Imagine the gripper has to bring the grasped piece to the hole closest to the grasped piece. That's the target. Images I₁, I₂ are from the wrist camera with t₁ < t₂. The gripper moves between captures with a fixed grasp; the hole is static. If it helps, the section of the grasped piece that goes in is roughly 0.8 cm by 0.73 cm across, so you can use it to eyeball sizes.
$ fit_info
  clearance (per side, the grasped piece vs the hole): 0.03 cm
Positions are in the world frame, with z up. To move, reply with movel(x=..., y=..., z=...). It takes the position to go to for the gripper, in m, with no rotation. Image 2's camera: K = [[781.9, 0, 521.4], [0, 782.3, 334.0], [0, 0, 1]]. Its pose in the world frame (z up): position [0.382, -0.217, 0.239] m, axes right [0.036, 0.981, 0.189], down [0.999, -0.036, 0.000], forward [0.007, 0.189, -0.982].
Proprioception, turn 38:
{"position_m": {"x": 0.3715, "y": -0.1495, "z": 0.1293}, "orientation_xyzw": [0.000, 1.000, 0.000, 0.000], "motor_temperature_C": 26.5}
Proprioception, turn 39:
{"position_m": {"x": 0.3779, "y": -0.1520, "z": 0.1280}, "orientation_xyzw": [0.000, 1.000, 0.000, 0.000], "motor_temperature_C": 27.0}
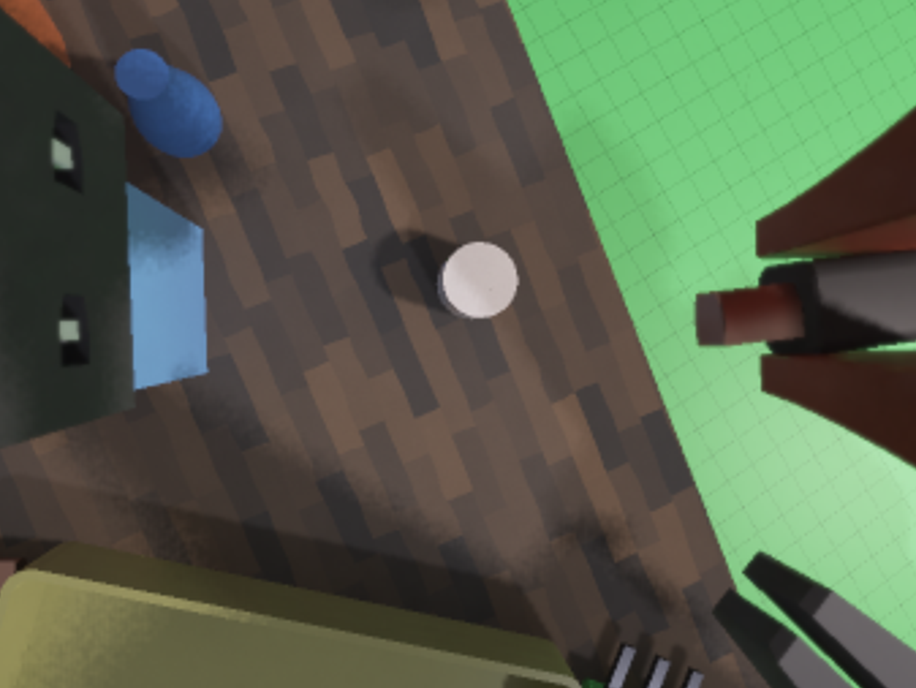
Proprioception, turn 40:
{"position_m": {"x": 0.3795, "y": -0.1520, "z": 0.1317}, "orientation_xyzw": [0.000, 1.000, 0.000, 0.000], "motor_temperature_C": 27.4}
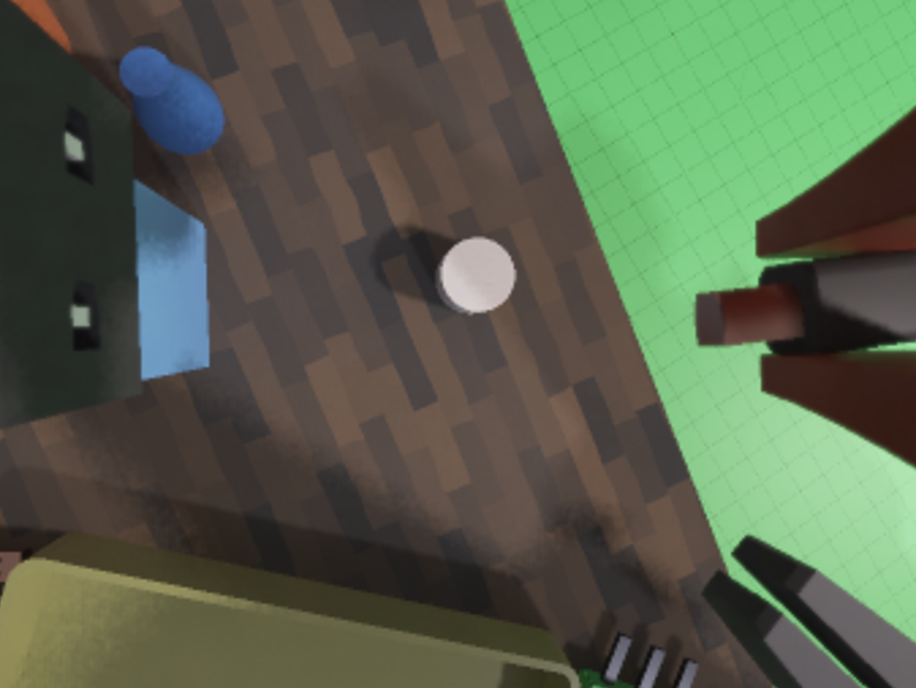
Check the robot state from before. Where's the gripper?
{"x": 0.3795, "y": -0.1520, "z": 0.1317}
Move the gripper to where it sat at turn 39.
movel(x=0.3779, y=-0.1520, z=0.1280)
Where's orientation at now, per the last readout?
[0.000, 1.000, 0.000, 0.000]
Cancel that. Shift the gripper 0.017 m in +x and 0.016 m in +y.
movel(x=0.3965, y=-0.1360, z=0.1317)
